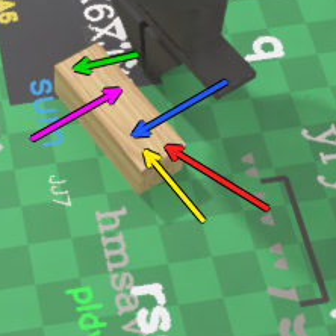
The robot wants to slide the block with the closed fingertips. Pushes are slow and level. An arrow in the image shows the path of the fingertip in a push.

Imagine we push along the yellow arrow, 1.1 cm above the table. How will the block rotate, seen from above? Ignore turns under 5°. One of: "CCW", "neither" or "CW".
neither

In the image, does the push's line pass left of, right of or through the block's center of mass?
Through it

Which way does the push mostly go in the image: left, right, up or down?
up
